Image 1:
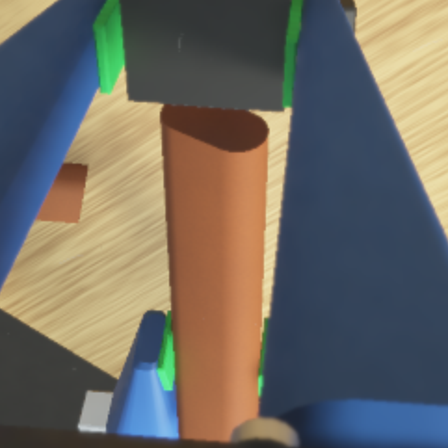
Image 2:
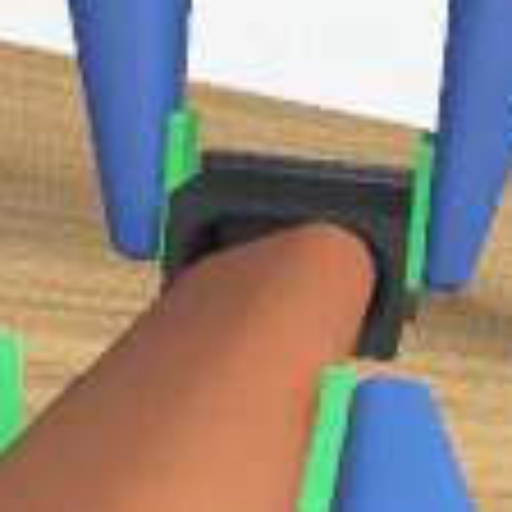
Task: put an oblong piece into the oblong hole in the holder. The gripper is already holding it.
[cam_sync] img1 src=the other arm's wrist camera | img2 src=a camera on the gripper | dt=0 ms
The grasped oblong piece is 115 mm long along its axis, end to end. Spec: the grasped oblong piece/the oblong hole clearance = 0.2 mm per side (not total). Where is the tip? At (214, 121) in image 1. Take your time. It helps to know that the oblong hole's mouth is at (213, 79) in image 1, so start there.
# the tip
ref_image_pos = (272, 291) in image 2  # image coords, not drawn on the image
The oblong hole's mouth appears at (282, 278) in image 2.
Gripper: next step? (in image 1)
Twist the oblong piece 24.6° clockwise, as seen from its tail end. Then guide it straight in.
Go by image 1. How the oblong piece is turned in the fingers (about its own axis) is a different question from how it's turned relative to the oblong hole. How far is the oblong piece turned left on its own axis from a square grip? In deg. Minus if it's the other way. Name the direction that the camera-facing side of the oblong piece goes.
24.6
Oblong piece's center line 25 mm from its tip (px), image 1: (215, 211)
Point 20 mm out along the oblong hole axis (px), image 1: (214, 158)
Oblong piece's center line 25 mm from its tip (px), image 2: (244, 335)
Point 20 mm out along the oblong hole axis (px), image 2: (262, 308)
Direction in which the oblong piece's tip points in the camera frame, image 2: [0.00, -0.18, 0.98]
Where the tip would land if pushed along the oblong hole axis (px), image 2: (282, 277)
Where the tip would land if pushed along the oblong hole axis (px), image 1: (213, 79)
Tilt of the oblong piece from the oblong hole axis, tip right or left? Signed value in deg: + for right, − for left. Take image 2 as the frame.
-0.1
